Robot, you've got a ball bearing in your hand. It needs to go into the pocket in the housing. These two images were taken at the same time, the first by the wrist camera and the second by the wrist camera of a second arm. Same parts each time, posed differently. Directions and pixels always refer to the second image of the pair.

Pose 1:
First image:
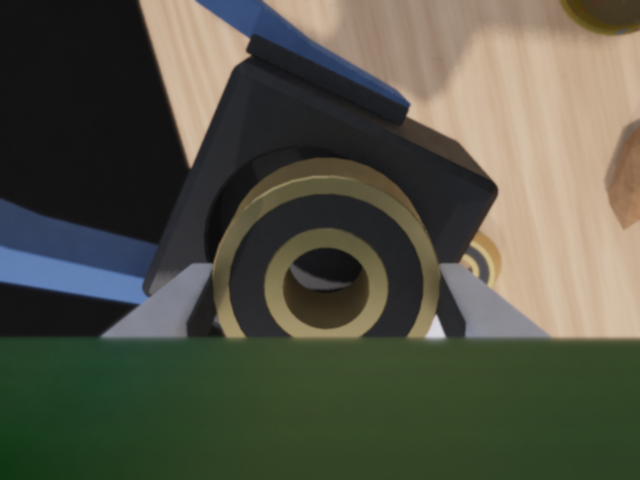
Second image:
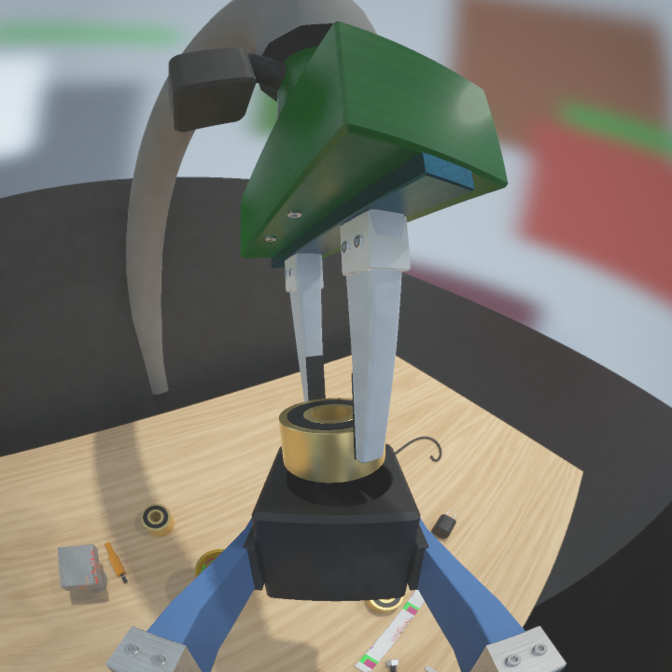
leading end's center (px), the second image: (334, 456)
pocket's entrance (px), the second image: (338, 475)

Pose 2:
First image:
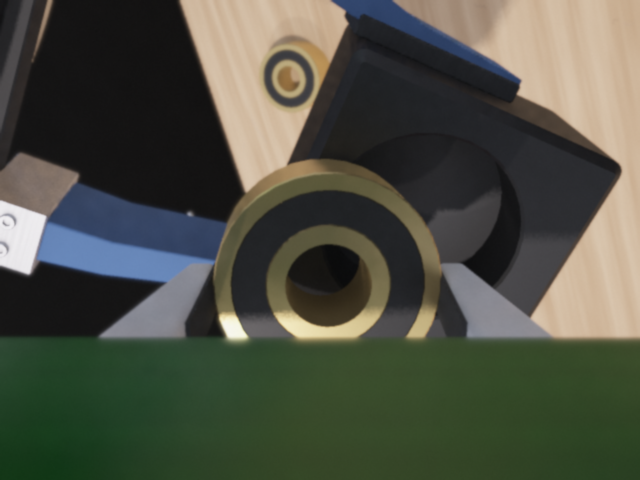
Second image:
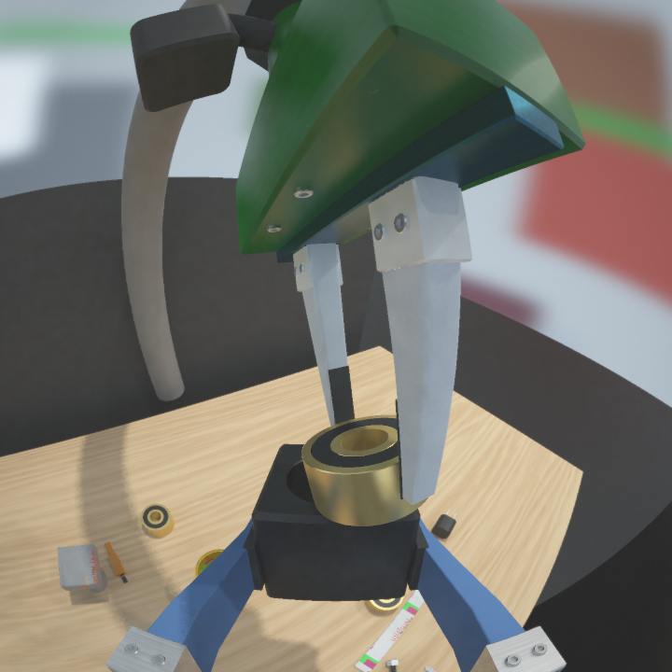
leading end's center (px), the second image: (373, 487)
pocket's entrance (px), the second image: (338, 475)

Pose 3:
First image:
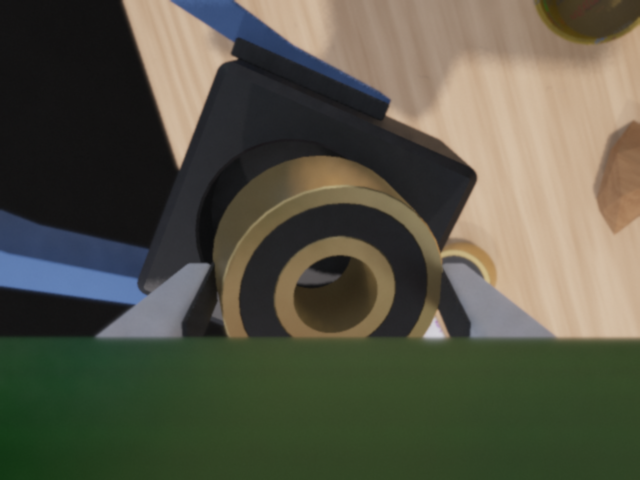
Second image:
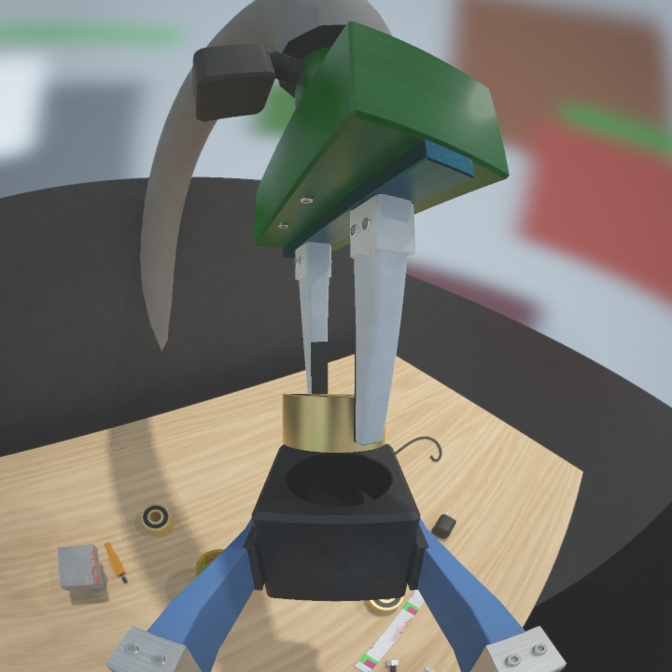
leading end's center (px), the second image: (333, 441)
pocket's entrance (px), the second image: (338, 475)

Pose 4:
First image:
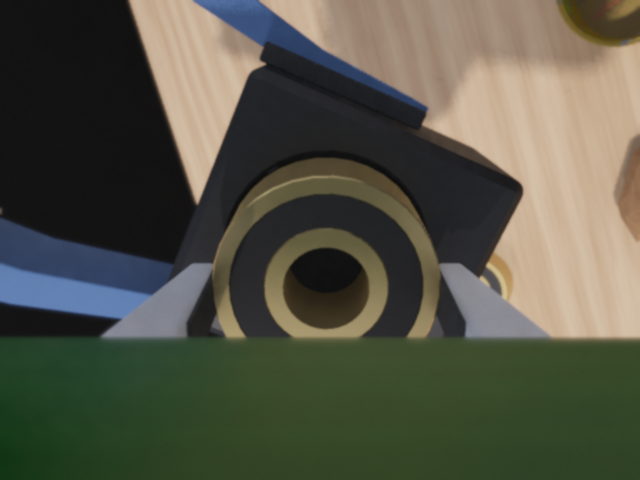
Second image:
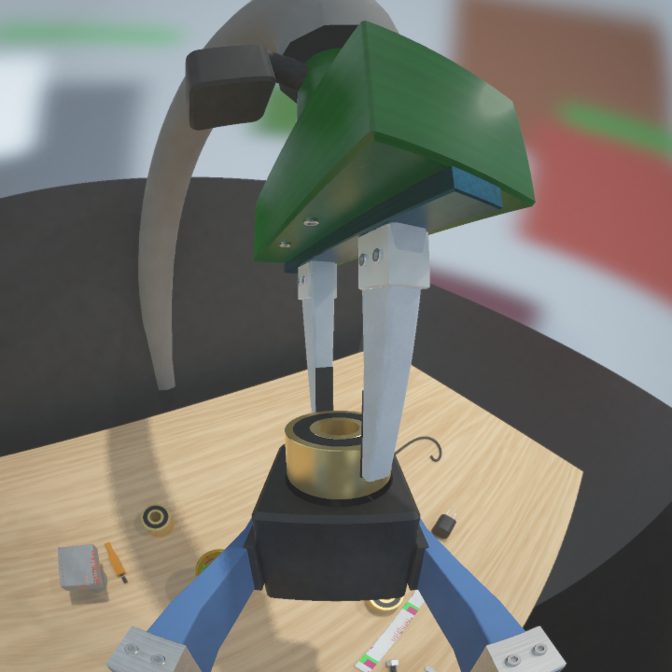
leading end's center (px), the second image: (339, 470)
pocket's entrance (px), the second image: (338, 475)

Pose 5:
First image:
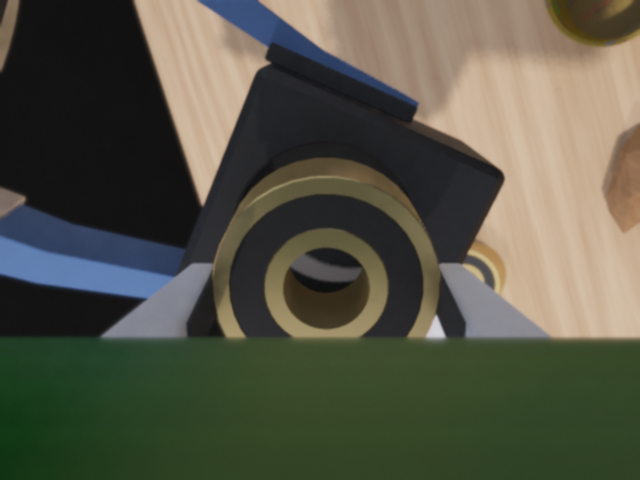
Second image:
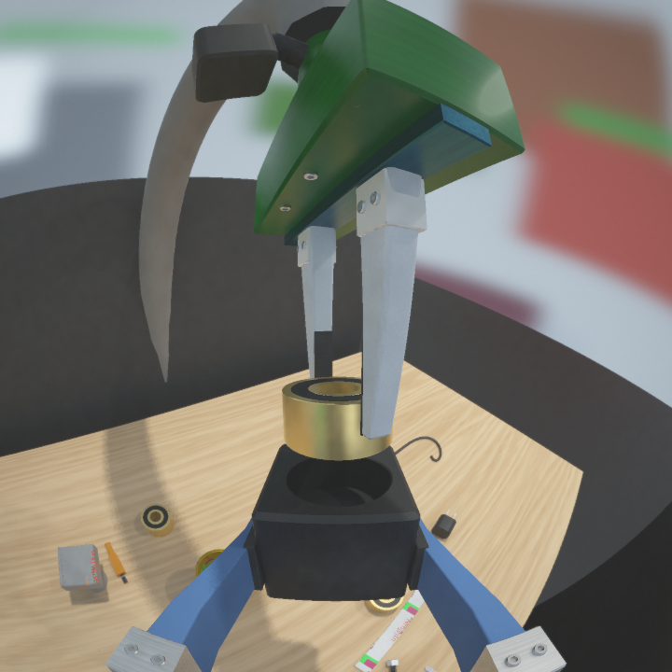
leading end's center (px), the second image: (338, 435)
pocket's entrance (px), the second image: (338, 475)

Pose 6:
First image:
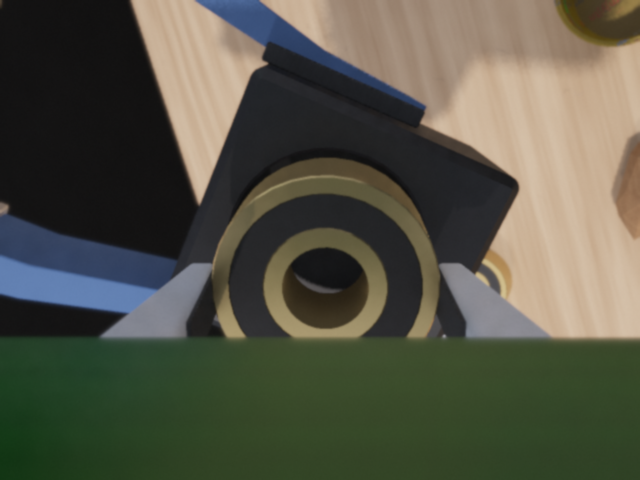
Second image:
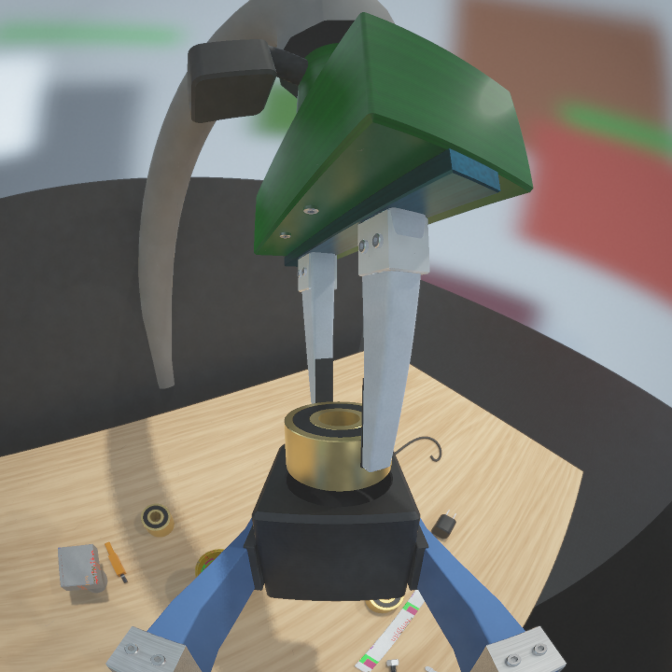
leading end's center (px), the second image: (338, 462)
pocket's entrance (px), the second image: (338, 475)
